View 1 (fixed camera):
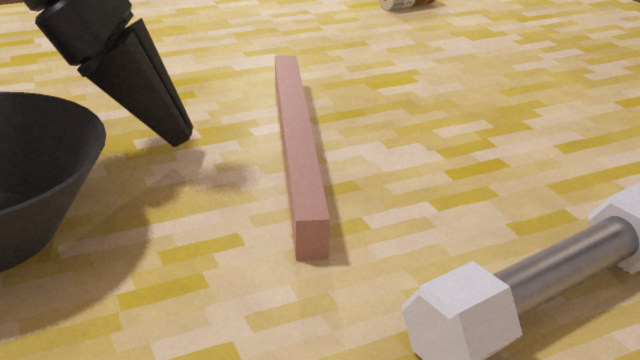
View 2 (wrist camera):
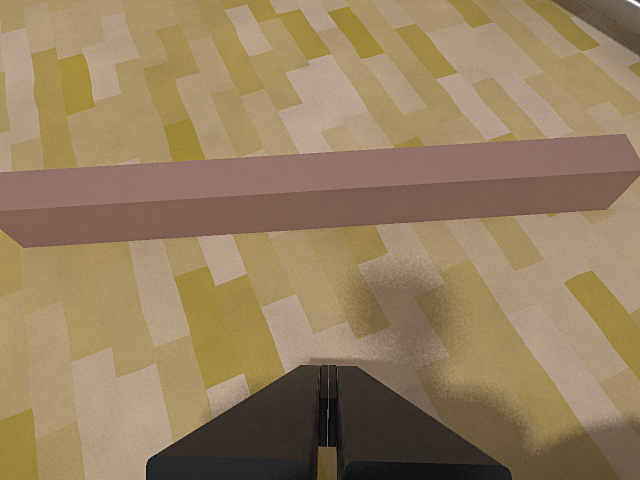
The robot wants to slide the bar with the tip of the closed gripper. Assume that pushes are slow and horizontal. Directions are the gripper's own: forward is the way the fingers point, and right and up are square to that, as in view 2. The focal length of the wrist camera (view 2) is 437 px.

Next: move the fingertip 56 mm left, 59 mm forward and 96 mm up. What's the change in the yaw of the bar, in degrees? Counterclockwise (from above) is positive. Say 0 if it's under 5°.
-22

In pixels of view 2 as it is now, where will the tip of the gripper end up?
(208, 124)

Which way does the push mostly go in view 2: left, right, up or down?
up

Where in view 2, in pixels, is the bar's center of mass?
(317, 192)
